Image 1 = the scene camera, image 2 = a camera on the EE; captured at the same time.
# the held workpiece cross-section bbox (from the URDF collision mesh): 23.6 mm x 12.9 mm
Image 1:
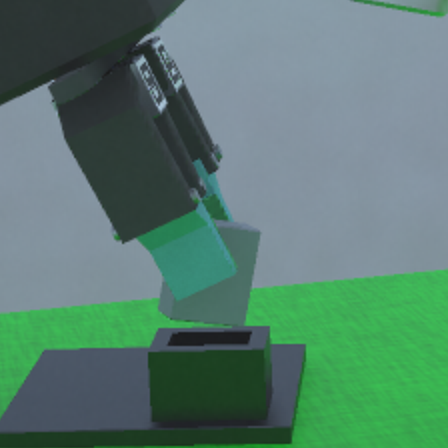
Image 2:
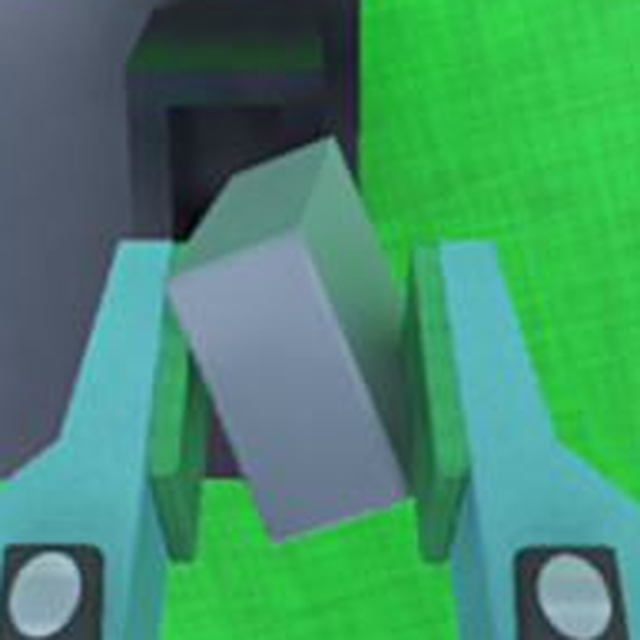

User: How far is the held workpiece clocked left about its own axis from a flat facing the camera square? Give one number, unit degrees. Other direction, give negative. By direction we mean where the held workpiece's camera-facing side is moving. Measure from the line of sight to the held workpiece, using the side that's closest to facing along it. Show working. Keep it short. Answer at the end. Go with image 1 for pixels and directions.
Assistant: Across its leading end, its midline runs from [165, 316] to [235, 323]
Square to the camera, that would run from [163, 313] to [237, 325]
So it's rolled about 20° right
So: -20

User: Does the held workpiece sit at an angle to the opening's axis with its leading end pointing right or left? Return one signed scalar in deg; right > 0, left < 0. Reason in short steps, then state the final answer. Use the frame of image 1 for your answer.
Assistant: Leading end at [200, 319]
20 mm back along its center line: [211, 254]
If it were straight, that would be at [197, 255]
The difference has a component of 14.4 px right
At about 3.34 px/mm, that's 14.4 / 3.34 = 4.3 mm
Its rear end leans asin(4.3 / 20) = 12° that way, so its leading end points left
So: -12

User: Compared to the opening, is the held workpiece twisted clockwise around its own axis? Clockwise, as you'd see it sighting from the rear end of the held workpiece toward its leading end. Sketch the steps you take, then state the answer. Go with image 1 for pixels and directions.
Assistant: Across its leading end, its midline runs from [165, 316] to [235, 323]
Matched to the opening, that would run from [164, 313] to [237, 326]
So it's rolled about 24° counterclockwise
So: no

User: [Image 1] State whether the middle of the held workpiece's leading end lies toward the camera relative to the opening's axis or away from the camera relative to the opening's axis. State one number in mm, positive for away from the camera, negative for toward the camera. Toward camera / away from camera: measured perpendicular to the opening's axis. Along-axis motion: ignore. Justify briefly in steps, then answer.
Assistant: Image 1: leading end at [200, 319], opening at [210, 338]
Image 2: leading end at [323, 249], opening at [227, 196]
Let g be the gap along the axis, d the offset away from image 1's camera, and s the offset to the right in image 1
s ≈ -2.6 mm
In image 1 it looks 5.8 mm out along the axis: 0.96 g + 0.29 d = 5.8
In image 2 it looks 12.1 mm across the axis (right is positive): -0.96 d - 0.28 s = 12.1
Solving: g = 9.6 mm, d = -11.8 mm
So: -11.8

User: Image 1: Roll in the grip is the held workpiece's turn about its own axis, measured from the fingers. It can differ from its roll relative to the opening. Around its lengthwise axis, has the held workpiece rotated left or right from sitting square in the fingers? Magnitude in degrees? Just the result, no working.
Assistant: right, 23 degrees

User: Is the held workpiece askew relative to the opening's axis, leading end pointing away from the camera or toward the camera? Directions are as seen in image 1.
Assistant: toward

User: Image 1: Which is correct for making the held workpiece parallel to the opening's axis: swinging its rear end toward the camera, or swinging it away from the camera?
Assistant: toward

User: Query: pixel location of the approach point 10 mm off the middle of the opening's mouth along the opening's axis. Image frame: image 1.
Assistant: [208, 307]

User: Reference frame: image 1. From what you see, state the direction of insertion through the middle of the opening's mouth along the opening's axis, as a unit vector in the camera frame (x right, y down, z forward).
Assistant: [0.03, 0.98, 0.18]

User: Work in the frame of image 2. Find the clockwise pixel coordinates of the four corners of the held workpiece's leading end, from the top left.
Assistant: [240, 177], [330, 141], [408, 322], [316, 356]

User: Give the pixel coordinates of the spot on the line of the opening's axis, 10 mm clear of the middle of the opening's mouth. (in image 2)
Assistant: [220, 242]

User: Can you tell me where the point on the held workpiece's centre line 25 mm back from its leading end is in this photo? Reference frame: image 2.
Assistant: [292, 360]

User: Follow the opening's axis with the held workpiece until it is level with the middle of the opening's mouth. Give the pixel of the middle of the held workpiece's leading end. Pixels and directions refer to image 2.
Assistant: [321, 204]

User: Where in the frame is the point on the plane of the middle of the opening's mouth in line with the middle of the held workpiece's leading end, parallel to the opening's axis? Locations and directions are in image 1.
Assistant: [202, 350]
